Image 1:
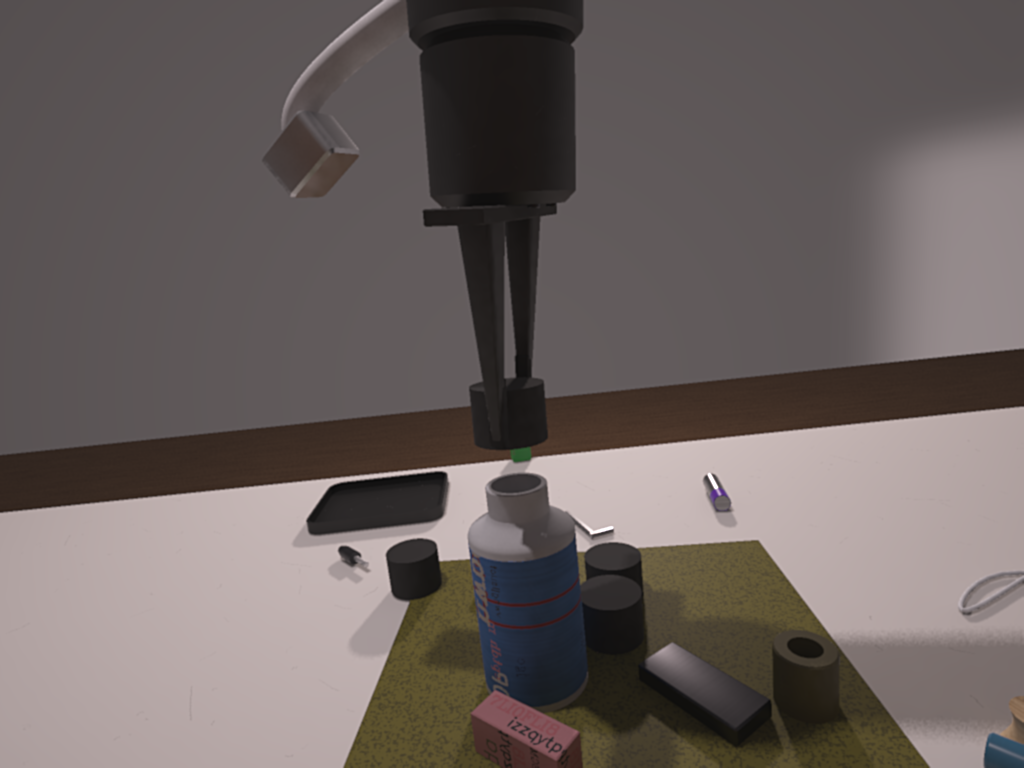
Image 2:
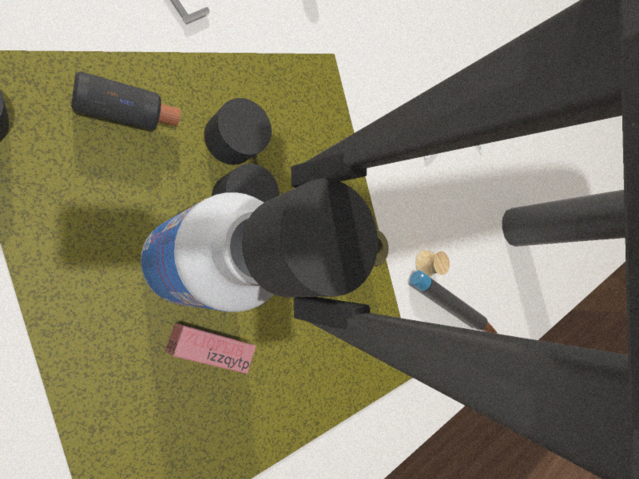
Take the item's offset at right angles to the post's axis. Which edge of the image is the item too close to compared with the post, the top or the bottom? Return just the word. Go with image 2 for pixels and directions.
bottom

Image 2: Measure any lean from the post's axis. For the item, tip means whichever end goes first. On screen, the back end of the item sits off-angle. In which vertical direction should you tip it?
Down
